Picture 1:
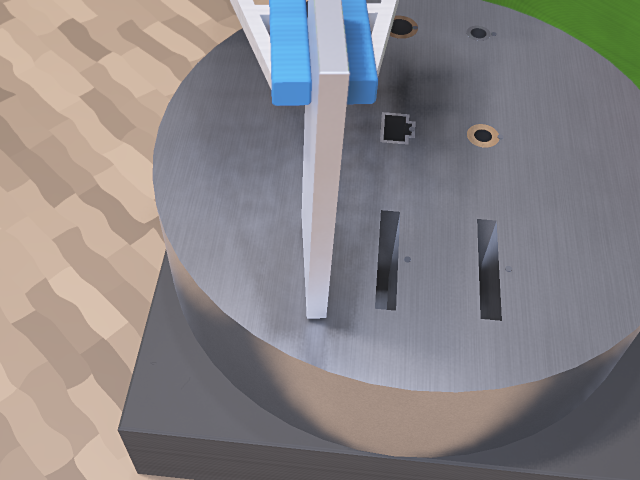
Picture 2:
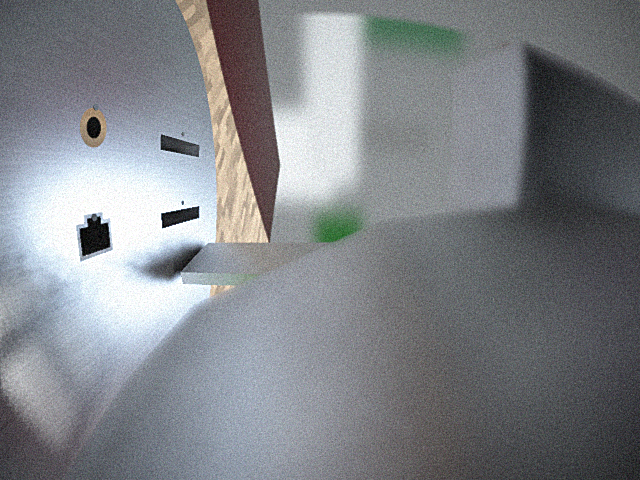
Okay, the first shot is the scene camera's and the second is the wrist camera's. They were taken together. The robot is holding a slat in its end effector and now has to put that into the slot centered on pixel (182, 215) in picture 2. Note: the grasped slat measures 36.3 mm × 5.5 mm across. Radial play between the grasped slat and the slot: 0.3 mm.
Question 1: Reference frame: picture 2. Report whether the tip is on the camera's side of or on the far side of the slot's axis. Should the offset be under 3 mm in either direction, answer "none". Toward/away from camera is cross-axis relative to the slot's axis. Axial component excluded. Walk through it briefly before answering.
Picture 2: tip at [196, 261], slot at [182, 215]
Picture 1: tip at [313, 264], slot at [388, 258]
Let g be the gap along the axis, d the offset away from picture 2's camera, and s the offset downward in picture 2
s ≈ 20.6 mm
In picture 2 it looks 6.1 mm out along the axis: 0.88 g + 0.47 d - 0.04 s = 6.1
In picture 1 it looks -5.7 mm out along the axis: 0.59 g - 0.8 d + 0.08 s = -5.7
Solving: g = 2.1 mm, d = 10.8 mm
So: far side
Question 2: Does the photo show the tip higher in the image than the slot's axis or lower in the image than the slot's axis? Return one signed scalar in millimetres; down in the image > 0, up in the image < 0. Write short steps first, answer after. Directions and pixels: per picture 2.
Tip at [196, 261], slot at [182, 215]
Gap along the axis ≈ 2.2 mm
Pushed straight in, it lands at [191, 260]
Its miss has a component of 44.8 px down in the image
Scale that way ≈ 2.18 px/mm
Offset = 44.8 / 2.18 = 20.6 mm
So: 20.6
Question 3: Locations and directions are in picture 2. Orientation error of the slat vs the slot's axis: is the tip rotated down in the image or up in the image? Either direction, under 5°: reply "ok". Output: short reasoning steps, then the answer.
Tip at [196, 261]
30 mm back along its center line: [256, 261]
If it were straight, that would be at [256, 263]
The difference has a component of 1.6 px up in the image
At about 2.2 px/mm, that's 1.6 / 2.2 = 0.7 mm
Its tail end leans asin(0.7 / 30) = 1° that way, so its tip points down in the image
So: ok
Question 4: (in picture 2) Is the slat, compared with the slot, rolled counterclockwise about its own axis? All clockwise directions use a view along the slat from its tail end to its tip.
yes
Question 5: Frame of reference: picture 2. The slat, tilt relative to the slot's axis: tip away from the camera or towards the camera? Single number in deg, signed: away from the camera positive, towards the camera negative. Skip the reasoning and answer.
-2
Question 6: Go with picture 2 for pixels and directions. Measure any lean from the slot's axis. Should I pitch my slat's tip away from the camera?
Yes.
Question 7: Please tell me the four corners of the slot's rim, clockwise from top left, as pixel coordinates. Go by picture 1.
[380, 210], [400, 211], [396, 310], [374, 308]
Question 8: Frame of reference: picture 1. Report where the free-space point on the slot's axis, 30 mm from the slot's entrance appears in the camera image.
[399, 194]
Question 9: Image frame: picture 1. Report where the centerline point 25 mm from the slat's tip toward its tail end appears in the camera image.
[316, 215]
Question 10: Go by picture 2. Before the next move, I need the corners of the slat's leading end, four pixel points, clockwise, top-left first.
[207, 242], [208, 252], [182, 283], [180, 272]
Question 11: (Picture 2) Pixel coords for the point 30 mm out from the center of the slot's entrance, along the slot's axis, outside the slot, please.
[246, 215]
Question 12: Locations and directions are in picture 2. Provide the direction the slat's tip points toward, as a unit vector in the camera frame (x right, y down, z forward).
[-1.00, 0.00, -0.01]
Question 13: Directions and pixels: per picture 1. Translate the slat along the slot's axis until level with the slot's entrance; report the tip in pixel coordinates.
[313, 268]
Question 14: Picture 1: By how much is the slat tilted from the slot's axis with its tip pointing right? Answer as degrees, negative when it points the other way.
-1
